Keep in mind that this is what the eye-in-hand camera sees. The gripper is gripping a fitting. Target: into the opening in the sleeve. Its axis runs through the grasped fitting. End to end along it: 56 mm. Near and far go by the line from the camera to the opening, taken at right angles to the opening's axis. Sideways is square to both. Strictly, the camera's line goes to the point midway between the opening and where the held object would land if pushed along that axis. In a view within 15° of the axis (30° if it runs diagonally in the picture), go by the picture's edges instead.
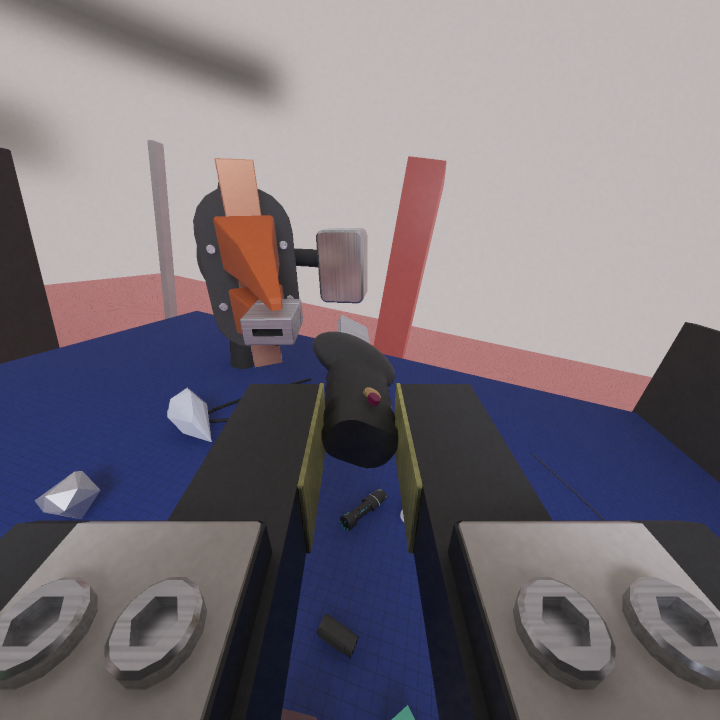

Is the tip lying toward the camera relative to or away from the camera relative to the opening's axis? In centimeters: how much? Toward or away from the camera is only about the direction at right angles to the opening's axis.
1.41 cm toward
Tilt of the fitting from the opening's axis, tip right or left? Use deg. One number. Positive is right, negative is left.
-2
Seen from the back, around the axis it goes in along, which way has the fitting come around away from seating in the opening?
Clockwise
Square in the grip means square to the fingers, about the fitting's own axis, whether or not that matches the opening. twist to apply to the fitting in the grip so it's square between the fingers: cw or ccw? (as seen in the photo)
ccw
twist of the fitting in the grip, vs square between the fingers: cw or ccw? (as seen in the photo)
cw
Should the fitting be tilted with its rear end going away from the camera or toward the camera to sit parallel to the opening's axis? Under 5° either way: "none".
none
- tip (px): [352, 323]
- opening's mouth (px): [267, 332]
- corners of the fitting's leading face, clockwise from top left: [341, 314], [366, 327], [363, 332], [338, 320]
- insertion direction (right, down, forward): [-0.02, -0.48, 0.88]
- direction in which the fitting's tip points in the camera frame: [-0.05, -0.50, 0.87]
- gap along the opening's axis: 0.18 cm
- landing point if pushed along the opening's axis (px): [352, 321]
